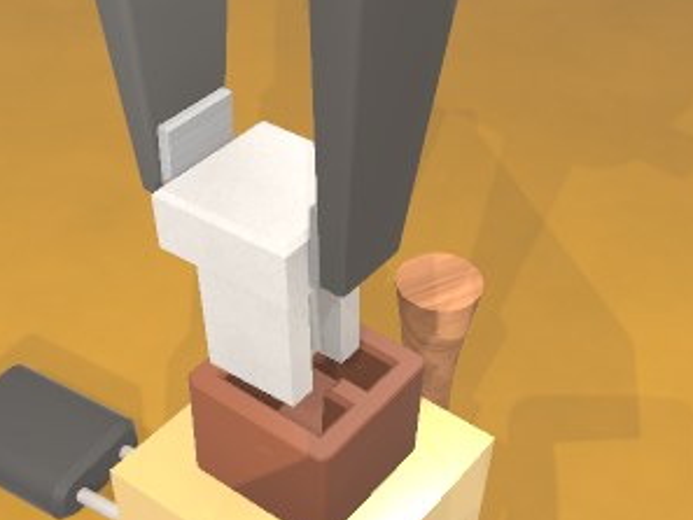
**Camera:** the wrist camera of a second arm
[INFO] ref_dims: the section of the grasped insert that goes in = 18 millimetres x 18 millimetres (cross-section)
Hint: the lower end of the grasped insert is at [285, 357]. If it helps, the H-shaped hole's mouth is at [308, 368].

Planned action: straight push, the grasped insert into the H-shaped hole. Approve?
Not yet. Swing the grasped insert's upper end 3° to the right and 2° nearer to the camera, pivoting on its bottom. Shift the grasped insert 4 mm to the right and 2 mm nearer to the camera. Then push it straight in.

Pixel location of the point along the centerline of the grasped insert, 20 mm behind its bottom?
[278, 264]

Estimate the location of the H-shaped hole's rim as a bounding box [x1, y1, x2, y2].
[231, 313, 385, 428]

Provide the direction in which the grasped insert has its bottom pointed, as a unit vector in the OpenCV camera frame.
[-0.02, 0.69, 0.72]

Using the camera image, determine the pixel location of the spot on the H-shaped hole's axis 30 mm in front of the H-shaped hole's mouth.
[310, 228]

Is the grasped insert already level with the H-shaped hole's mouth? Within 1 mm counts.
Yes

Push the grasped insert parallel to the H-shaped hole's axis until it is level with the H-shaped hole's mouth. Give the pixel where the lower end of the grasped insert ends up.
[285, 360]

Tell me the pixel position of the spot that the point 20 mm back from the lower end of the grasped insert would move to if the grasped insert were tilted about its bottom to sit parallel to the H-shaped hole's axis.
[285, 267]

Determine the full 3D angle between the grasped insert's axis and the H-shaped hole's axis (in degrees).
4
